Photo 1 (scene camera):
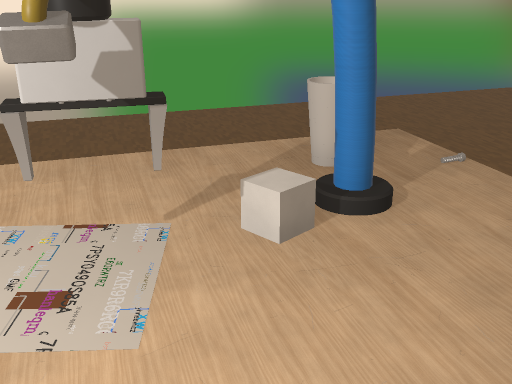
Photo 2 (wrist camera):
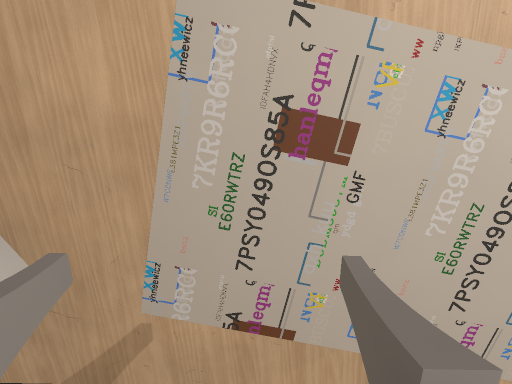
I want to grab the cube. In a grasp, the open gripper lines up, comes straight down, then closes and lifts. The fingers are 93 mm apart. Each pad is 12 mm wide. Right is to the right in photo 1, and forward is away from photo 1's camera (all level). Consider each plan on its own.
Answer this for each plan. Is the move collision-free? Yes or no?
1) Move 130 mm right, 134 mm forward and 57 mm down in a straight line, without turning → No
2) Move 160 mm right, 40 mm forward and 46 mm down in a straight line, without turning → Yes
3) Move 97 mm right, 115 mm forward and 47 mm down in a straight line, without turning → No
